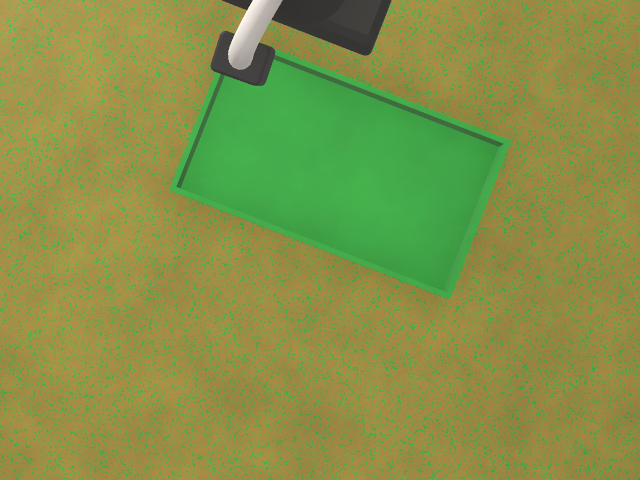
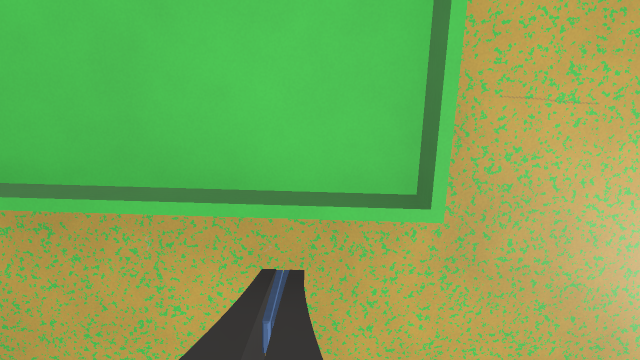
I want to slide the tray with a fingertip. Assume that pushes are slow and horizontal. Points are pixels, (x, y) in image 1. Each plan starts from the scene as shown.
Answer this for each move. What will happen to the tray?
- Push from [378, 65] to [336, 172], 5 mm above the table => It slides along with almost no turn.
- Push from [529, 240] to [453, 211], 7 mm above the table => It slides along with almost no turn.
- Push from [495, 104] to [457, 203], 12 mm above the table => It slides, and turns clockwise by about 20° (seen from above).
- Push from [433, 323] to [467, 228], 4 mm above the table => It slides, and turns counterclockwise by about 20° (seen from above).
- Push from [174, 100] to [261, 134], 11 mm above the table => It slides along with almost no turn.
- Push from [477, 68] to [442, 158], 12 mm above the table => It slides, and turns clockwise by about 10° (seen from above).
